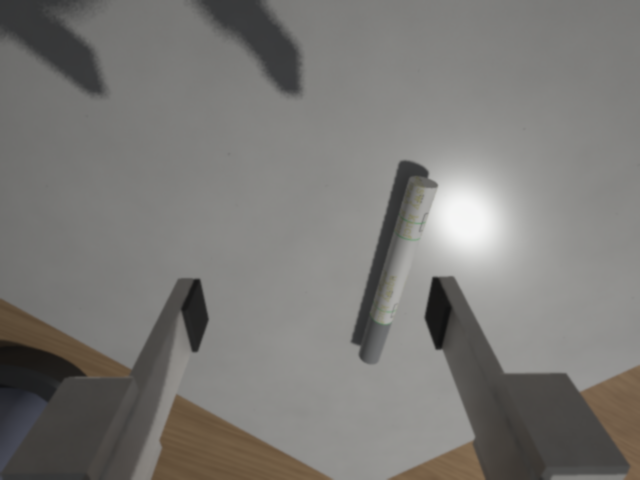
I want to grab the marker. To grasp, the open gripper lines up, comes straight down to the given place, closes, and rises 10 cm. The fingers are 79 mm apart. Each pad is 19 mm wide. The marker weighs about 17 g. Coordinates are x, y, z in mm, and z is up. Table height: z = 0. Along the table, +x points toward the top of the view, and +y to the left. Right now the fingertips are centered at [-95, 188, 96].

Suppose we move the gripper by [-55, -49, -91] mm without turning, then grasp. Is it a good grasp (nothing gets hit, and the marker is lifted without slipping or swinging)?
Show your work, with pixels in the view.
Open fingertips: [330, 270] and [453, 269]
Their height above the table: 5 mm
Way in: clear.
The fingers overlap it by 11 mm from their tips.
Width at the pads: 17 mm
Once gripped, the pads press on it head-on.
Weight: about 17 g
Center of mass: [392, 282], 8 mm horizontally from the middle of where it's gripped
The pads can hold that.
Answer: Yes
